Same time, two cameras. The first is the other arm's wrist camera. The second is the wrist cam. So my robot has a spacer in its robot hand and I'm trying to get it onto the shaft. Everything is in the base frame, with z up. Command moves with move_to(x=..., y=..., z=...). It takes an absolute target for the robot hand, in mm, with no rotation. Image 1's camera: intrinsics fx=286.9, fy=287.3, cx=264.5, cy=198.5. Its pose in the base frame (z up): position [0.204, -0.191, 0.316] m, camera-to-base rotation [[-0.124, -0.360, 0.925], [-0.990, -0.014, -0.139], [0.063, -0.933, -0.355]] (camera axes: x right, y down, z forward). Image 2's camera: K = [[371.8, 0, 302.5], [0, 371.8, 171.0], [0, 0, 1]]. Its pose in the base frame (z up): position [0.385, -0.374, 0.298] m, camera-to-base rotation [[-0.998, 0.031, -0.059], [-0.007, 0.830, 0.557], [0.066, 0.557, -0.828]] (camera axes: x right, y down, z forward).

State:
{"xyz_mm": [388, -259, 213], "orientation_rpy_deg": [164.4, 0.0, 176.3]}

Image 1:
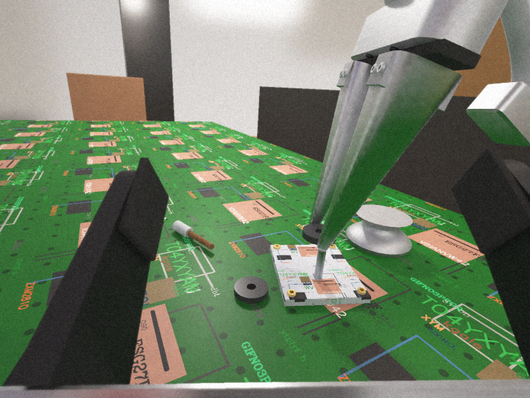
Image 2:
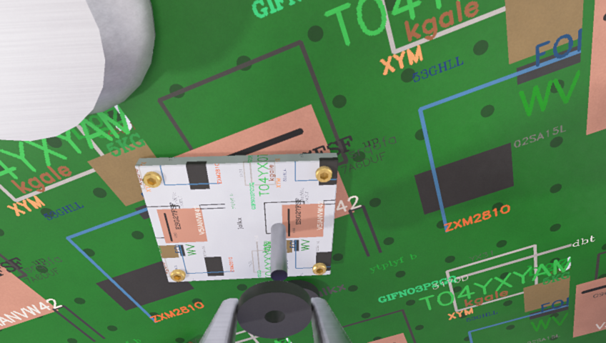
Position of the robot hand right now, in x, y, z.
[388, -259, 213]

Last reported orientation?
[164.4, 0.0, 176.3]

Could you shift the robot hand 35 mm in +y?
move_to(x=388, y=-224, z=213)
